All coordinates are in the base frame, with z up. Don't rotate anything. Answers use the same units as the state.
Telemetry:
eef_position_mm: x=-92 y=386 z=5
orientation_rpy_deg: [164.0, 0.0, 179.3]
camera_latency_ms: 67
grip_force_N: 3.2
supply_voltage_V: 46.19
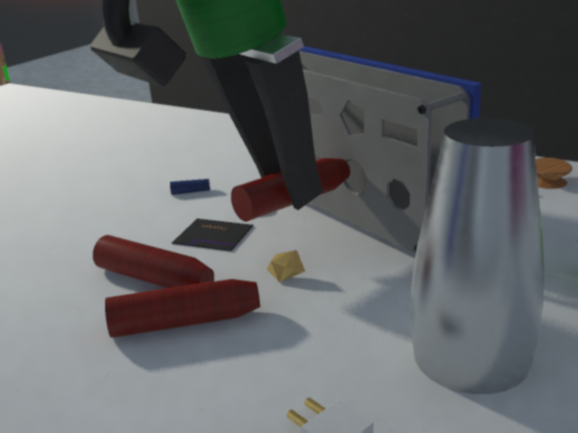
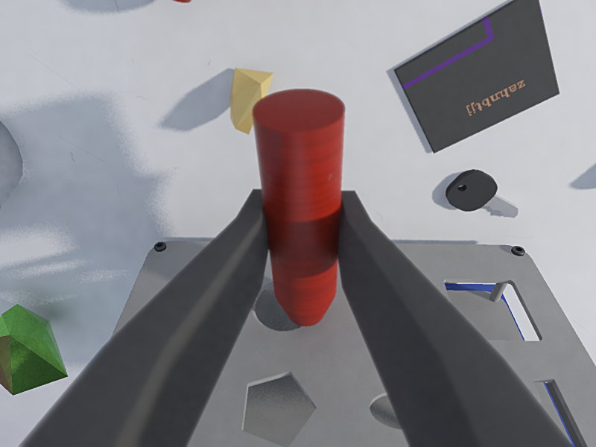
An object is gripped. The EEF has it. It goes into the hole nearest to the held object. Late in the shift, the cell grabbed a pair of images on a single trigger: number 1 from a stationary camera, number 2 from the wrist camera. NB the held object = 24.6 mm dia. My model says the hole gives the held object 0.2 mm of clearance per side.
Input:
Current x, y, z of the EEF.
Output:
x=-92 y=386 z=5
